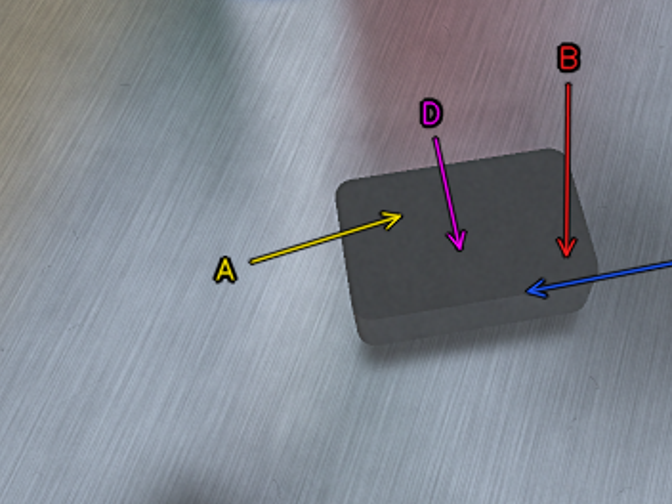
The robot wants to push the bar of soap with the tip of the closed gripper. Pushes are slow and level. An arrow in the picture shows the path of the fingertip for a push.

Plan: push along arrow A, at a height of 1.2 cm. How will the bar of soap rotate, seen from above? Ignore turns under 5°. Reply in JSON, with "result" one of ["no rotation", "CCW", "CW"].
{"result": "CW"}
